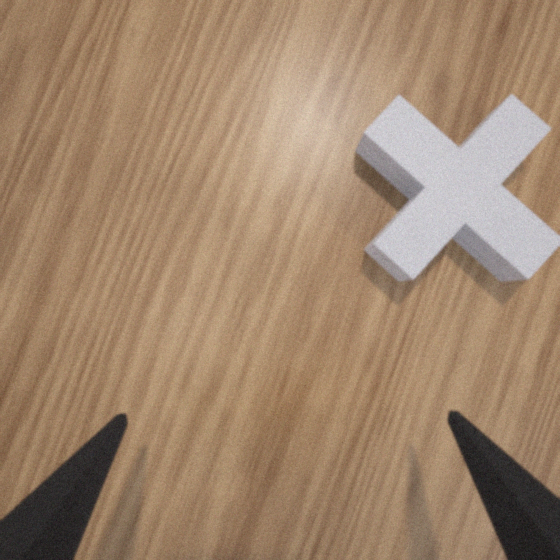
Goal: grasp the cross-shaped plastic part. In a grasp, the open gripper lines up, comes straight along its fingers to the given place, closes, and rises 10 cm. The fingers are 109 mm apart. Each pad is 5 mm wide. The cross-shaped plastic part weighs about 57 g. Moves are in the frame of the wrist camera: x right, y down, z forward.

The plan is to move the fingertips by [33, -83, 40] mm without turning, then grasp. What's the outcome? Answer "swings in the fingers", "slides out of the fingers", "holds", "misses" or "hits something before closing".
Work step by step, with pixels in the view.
Open fingertips: [236, 199] and [483, 195]
Their height above the table: 4 mm
Way in: a finger hits the cross-shaped plastic part at [509, 208].
Answer: hits something before closing

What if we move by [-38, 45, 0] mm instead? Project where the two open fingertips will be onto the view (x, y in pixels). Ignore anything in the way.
[15, 550] and [334, 549]

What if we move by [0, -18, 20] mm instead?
[147, 355] and [425, 352]

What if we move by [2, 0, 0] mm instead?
[133, 418] and [454, 415]
